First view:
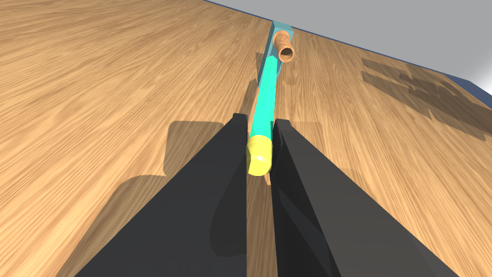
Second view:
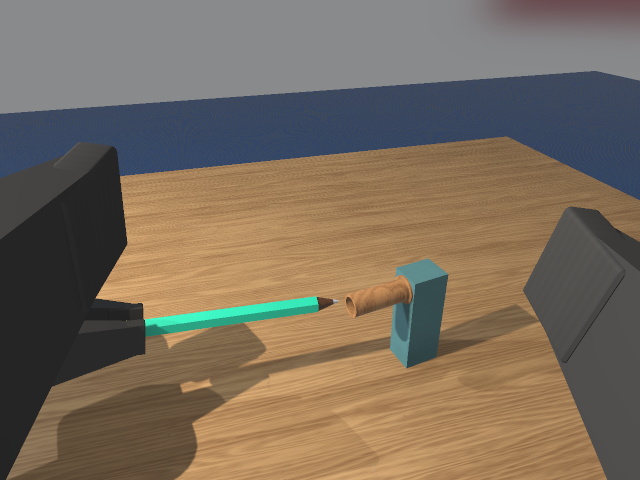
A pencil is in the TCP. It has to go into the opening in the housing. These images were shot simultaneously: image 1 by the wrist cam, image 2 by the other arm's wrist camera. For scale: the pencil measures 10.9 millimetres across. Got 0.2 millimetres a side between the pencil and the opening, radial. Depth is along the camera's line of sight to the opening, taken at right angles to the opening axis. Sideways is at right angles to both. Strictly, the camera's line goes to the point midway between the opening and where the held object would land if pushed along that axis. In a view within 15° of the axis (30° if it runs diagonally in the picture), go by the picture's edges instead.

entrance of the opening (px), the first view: (286,54)
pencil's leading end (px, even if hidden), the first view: (271,56)
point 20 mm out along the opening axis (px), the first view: (290,63)
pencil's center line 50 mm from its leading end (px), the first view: (268,78)
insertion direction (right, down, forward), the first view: [-0.01, -0.72, 0.69]
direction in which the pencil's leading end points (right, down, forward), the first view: [0.13, -0.65, 0.75]
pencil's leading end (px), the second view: (338,301)
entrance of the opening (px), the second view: (350,306)
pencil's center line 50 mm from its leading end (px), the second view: (258,312)
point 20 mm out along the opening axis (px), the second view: (320,315)
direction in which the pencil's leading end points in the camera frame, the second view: [0.96, -0.10, 0.26]
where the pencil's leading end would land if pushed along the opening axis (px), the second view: (340,300)
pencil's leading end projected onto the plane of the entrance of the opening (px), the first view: (271,56)
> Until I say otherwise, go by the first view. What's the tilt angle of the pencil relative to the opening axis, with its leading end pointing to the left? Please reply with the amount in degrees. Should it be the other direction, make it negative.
-5.3
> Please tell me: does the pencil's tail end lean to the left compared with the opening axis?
yes
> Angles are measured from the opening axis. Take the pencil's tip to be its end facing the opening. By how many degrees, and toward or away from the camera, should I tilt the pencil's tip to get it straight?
8.1 degrees, toward the camera.
